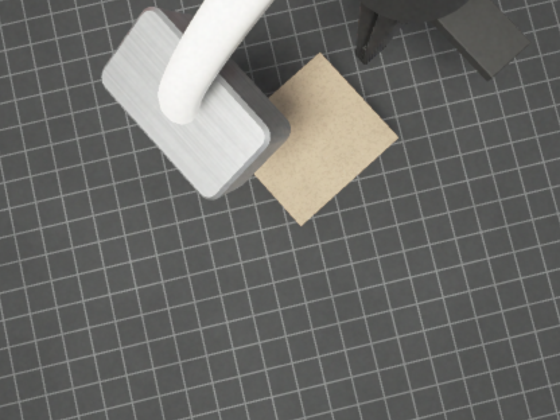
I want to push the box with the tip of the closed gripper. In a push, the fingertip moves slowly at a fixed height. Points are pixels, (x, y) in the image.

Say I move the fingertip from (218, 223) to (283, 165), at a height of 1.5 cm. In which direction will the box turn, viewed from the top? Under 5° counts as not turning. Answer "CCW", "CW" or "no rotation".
no rotation
